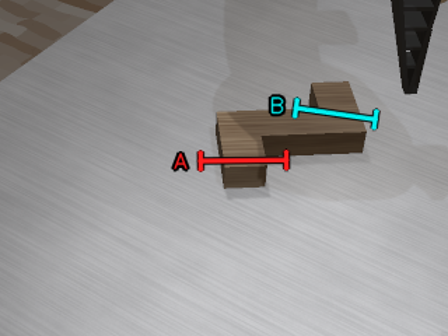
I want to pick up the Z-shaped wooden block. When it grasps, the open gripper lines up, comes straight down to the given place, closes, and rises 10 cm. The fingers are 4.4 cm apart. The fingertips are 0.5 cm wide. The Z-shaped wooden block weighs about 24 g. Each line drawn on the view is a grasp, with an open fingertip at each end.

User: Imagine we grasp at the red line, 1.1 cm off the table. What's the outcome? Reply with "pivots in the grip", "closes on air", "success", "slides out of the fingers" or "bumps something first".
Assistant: success
